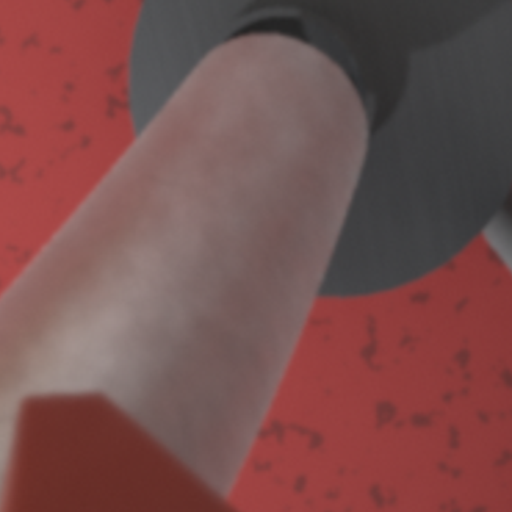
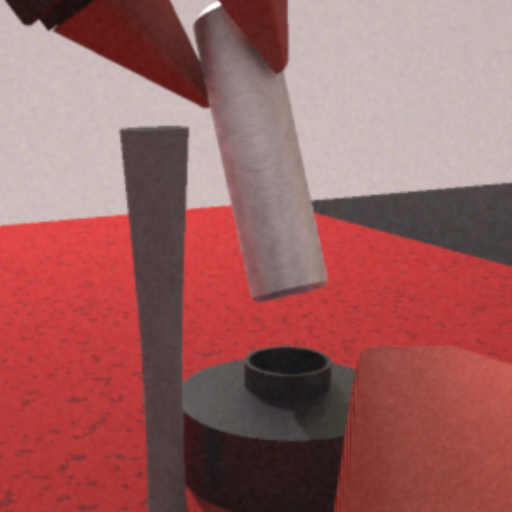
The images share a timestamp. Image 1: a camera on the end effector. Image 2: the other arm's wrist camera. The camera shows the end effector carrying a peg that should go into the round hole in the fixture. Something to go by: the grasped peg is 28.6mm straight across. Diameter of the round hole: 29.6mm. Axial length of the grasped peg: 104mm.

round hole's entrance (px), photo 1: (284, 101)
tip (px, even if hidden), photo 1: (276, 121)
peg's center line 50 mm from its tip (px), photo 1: (154, 329)
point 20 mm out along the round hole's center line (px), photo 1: (283, 117)
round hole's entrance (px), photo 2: (287, 360)
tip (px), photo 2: (290, 295)
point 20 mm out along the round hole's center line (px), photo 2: (289, 309)
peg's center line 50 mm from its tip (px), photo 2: (261, 161)
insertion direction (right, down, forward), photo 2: [0.03, 0.93, 0.37]
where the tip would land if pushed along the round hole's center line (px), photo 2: (288, 359)
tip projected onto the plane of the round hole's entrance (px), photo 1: (278, 100)
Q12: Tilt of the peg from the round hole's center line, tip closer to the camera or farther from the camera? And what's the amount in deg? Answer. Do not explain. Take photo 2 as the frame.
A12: closer, 17°
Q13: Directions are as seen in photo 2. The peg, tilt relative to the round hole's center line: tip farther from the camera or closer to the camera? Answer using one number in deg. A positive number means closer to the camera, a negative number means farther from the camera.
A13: 17
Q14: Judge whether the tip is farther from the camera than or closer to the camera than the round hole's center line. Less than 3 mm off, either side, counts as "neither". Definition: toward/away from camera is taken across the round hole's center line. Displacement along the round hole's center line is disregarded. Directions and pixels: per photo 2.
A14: neither
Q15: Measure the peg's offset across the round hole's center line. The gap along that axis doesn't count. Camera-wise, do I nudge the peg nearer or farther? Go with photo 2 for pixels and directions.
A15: nearer
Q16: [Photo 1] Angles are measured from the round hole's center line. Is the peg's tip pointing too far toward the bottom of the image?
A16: No
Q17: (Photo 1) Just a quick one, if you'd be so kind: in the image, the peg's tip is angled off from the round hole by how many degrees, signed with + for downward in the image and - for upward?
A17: -18°
